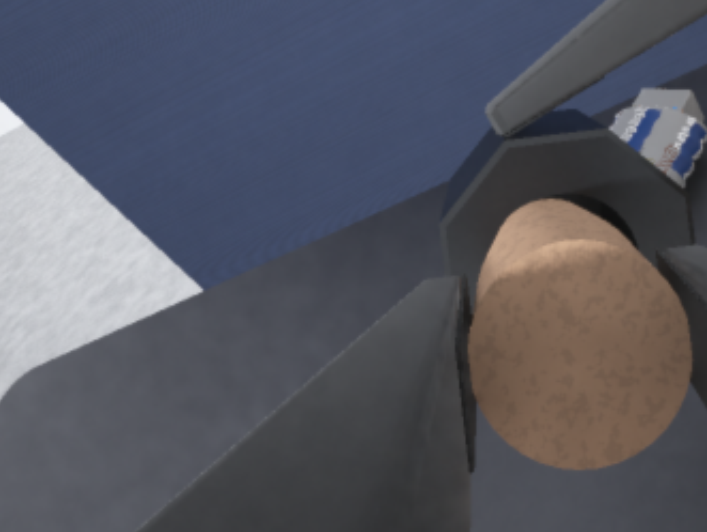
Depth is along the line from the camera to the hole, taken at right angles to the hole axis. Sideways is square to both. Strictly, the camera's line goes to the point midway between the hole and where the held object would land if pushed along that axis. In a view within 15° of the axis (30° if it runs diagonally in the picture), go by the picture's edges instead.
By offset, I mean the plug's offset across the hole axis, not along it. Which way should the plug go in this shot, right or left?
It should go right.
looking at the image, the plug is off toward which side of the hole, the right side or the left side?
the left side
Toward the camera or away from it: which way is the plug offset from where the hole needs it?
Toward
